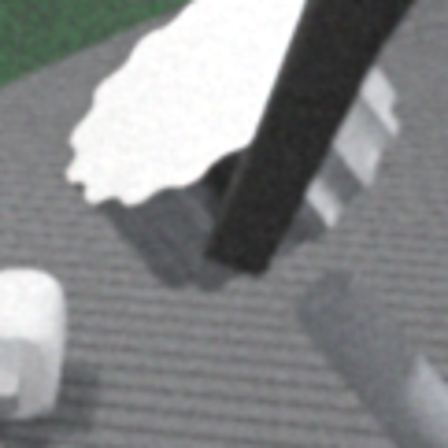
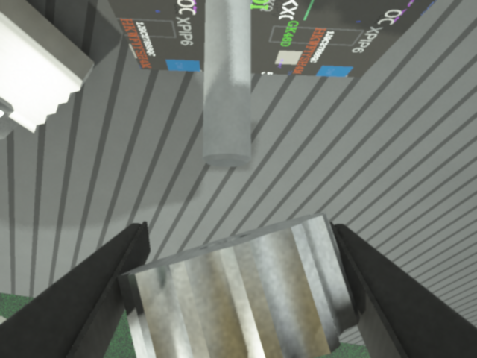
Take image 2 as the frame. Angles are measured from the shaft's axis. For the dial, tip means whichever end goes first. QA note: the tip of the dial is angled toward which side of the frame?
Left
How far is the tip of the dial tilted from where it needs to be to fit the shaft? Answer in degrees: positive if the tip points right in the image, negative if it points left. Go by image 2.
-17°
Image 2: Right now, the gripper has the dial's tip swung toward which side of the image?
Left
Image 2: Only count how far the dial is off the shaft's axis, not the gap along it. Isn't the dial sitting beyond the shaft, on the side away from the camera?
No
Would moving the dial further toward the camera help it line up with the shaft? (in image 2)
No
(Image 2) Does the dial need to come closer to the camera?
No.
